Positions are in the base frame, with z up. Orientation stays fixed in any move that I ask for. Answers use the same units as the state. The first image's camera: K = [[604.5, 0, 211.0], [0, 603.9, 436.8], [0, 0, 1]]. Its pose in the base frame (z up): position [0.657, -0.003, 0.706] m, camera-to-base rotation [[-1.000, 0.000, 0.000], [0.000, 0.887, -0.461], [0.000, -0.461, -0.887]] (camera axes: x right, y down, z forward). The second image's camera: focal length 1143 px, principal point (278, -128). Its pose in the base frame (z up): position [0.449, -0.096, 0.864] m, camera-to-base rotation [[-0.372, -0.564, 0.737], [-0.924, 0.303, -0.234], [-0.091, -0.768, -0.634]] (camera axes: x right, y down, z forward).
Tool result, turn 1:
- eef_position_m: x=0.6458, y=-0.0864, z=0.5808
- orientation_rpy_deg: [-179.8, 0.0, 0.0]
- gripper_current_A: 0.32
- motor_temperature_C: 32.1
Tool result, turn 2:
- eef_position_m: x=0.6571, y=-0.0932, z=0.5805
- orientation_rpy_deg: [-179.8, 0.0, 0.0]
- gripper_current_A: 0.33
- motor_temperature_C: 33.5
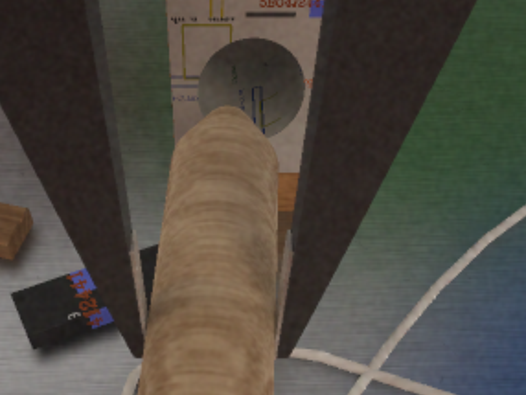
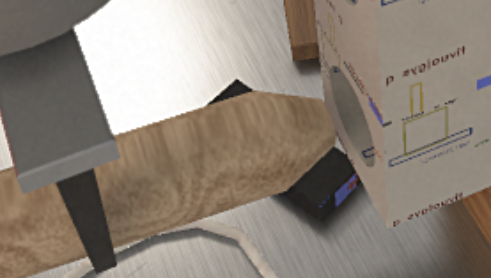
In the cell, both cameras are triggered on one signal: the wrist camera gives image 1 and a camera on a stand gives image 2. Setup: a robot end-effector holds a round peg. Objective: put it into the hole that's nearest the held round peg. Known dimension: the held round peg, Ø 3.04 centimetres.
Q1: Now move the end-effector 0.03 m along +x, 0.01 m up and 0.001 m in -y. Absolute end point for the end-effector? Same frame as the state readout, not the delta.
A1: x=0.6871, y=-0.0942, z=0.5905
